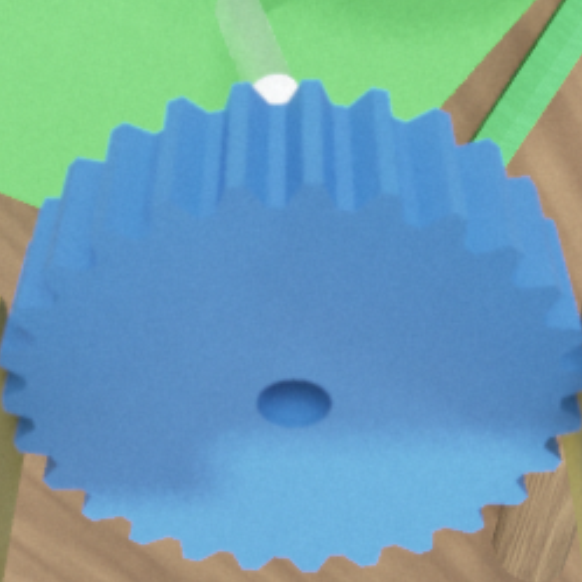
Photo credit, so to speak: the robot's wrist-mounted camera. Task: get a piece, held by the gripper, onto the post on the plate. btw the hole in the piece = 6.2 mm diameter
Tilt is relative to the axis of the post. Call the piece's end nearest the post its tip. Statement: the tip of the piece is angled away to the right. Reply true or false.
true
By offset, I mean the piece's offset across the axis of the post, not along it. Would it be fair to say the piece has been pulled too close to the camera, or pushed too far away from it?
pulled
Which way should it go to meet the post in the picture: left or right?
Right
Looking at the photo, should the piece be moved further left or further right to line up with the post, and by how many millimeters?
Further right, 5.1 mm
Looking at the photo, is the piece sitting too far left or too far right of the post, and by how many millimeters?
Too far left, 5.1 mm
